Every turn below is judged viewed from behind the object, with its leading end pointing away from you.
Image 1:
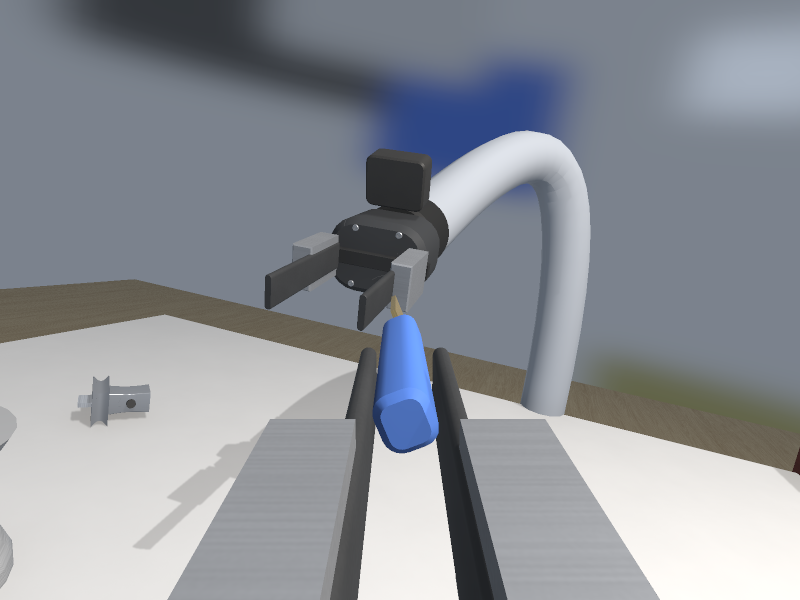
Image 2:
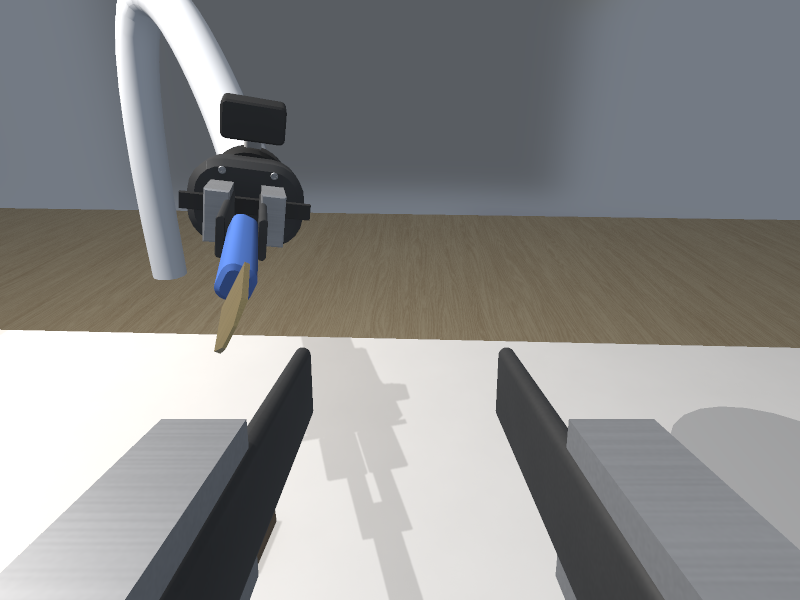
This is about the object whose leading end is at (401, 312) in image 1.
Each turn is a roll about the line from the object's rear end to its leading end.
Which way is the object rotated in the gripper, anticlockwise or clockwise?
anticlockwise
